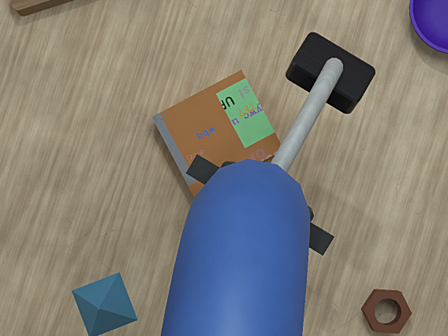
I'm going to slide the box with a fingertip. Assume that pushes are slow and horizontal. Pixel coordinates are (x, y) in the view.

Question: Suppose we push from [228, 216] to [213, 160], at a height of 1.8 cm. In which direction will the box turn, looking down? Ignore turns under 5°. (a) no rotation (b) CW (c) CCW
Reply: b
